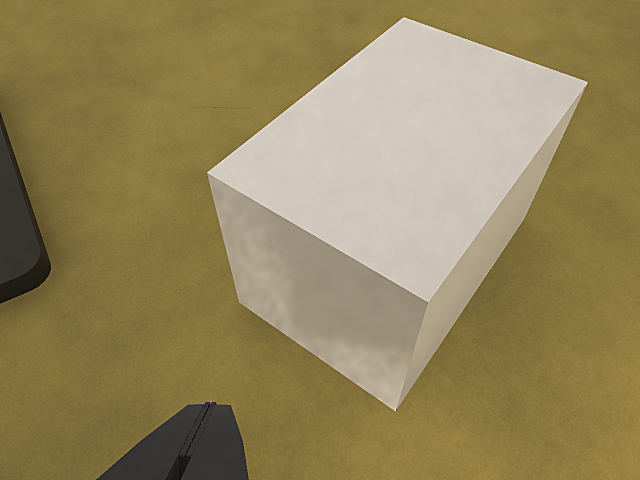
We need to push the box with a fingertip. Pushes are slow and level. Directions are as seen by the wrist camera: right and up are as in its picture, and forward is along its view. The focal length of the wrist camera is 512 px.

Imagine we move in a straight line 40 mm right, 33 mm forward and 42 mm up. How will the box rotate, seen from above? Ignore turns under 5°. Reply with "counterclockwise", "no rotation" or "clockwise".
no rotation

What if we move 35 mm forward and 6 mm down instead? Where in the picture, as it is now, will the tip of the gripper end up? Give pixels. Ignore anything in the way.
(234, 396)

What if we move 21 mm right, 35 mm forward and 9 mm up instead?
(301, 347)
